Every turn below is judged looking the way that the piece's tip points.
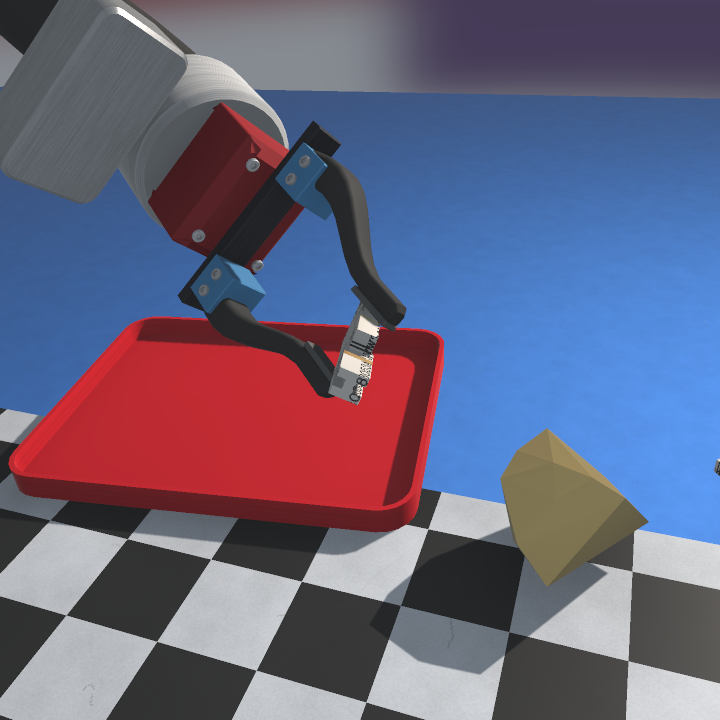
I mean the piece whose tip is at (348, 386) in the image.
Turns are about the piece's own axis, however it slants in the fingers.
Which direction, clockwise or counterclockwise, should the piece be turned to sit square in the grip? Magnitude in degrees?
17° counterclockwise
